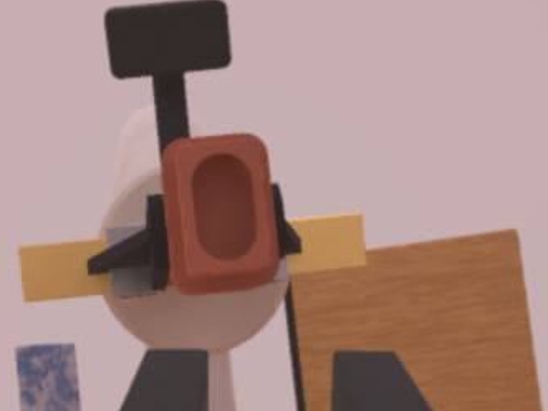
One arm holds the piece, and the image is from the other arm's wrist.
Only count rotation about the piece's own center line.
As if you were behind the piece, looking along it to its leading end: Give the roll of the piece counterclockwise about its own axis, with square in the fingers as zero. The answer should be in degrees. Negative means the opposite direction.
0

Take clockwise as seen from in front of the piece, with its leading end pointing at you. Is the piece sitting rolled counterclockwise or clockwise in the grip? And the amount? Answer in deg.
0°
